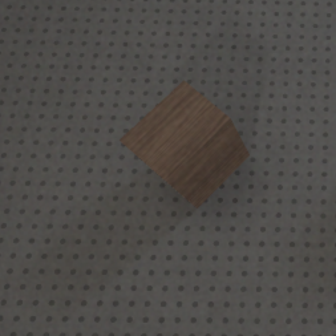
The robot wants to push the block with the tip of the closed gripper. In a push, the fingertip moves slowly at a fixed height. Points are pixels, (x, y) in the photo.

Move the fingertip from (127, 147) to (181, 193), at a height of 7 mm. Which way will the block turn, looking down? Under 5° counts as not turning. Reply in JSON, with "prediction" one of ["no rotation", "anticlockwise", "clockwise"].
{"prediction": "anticlockwise"}
